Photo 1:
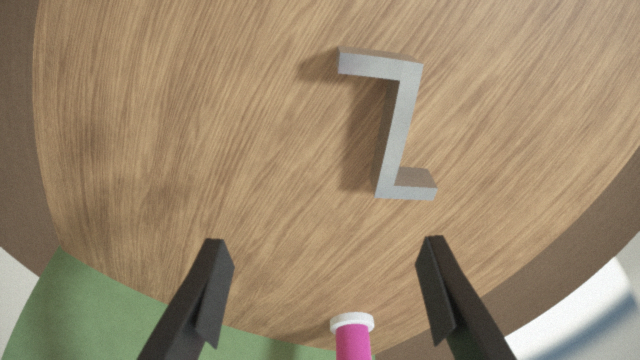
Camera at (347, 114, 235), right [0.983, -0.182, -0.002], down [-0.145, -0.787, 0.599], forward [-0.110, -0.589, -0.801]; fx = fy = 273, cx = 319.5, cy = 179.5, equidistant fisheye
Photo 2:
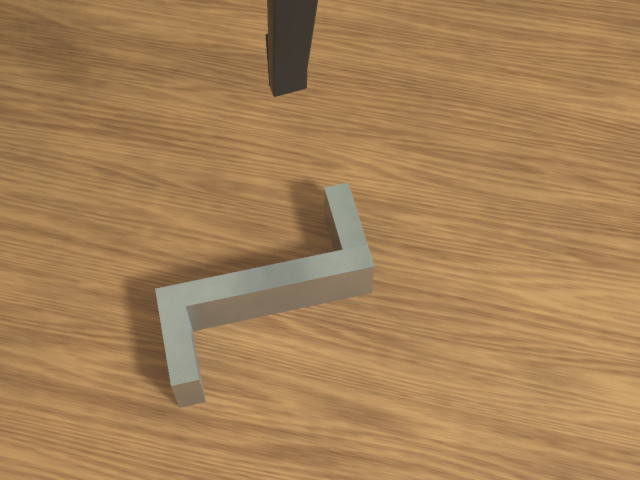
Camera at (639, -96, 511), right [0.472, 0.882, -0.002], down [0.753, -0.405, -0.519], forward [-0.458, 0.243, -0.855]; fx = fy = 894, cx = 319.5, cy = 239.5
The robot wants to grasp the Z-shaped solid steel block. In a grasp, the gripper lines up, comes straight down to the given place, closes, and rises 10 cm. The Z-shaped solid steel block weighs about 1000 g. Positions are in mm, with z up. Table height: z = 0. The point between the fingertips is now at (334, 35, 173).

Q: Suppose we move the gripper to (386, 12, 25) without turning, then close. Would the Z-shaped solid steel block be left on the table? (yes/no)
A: no

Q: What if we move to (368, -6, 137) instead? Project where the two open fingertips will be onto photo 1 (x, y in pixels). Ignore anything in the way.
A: (333, 240) and (453, 233)

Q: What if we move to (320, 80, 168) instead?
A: (149, 152) and (375, 144)

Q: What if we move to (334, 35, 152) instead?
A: (241, 215) and (407, 213)

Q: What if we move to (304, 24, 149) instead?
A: (198, 232) and (343, 233)

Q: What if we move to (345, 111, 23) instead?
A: (270, 10) and (368, 8)

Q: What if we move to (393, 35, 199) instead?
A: (403, 301) and (569, 267)

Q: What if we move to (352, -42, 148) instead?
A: (316, 291) and (427, 285)

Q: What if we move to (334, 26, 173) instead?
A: (238, 266) and (417, 263)
